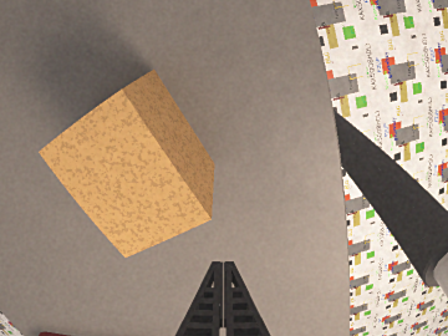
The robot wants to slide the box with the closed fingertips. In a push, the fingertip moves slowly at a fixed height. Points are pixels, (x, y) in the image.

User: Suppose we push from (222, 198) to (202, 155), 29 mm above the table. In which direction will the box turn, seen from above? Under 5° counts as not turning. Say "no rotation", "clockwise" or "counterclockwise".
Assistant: counterclockwise
